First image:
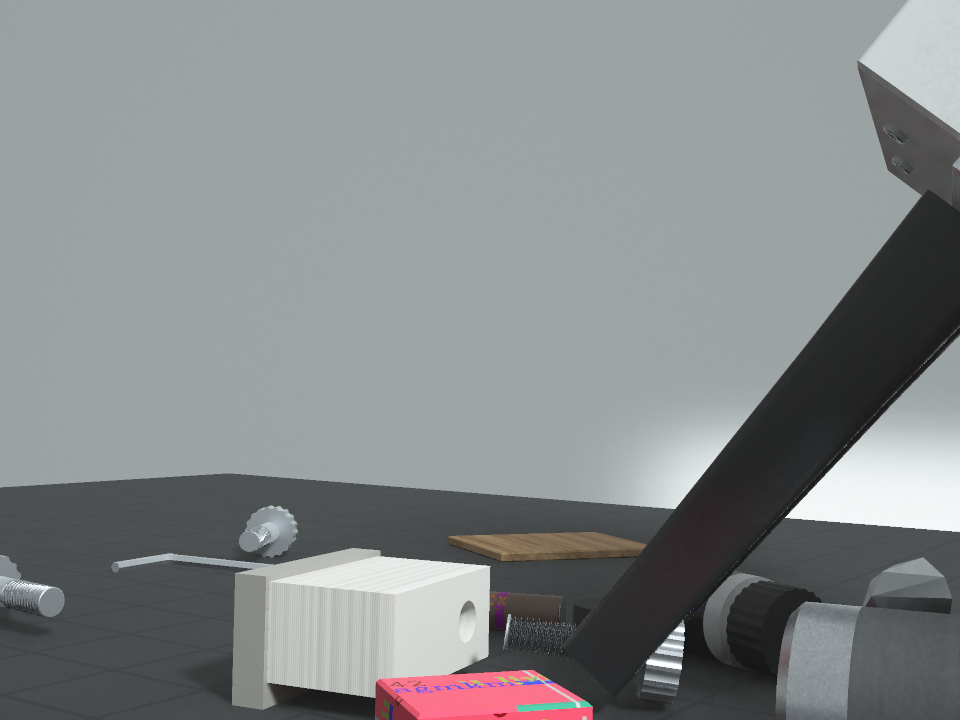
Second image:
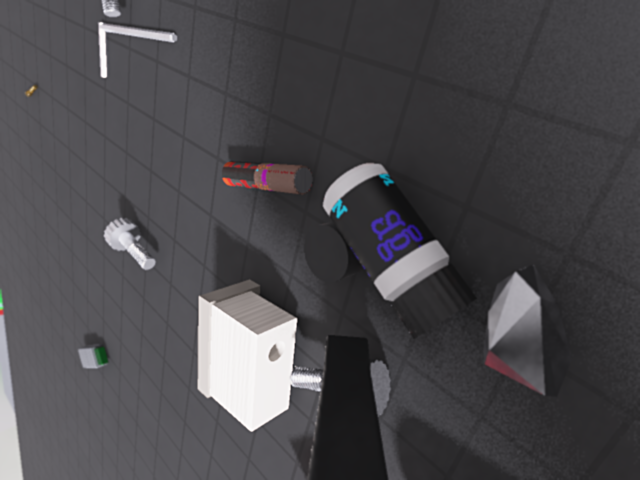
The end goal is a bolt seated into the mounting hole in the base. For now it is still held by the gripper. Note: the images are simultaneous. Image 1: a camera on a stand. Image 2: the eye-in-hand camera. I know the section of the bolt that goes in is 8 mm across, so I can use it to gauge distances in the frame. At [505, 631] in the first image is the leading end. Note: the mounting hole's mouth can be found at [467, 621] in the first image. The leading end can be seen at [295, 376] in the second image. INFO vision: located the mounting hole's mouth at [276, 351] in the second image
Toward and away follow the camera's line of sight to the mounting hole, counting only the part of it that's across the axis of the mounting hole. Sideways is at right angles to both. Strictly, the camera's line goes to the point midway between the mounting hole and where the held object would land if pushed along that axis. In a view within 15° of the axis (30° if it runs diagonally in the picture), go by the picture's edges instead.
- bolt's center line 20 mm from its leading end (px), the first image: [599, 646]
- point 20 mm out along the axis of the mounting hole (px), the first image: [552, 630]
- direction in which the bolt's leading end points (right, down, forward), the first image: [-0.99, -0.14, 0.07]
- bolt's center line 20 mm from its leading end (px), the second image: [337, 382]
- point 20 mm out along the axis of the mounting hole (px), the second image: [312, 376]
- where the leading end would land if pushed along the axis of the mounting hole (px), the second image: [276, 362]
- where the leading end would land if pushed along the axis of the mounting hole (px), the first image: [457, 626]
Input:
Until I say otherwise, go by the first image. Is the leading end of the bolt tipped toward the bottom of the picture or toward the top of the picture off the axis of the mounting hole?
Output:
up
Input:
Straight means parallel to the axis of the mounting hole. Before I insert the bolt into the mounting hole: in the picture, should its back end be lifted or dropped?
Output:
Lifted
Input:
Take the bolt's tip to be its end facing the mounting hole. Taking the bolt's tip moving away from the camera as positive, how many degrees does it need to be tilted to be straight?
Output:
21.7°
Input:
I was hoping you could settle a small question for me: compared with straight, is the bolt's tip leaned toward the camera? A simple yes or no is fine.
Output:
Yes
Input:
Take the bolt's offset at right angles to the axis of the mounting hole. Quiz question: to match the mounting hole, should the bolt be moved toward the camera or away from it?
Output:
Away from it
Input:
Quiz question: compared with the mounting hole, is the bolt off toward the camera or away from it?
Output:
Toward it
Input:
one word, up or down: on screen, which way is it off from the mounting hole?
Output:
down
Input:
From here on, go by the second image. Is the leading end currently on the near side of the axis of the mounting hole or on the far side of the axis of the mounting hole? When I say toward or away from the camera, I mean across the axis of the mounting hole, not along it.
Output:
far side
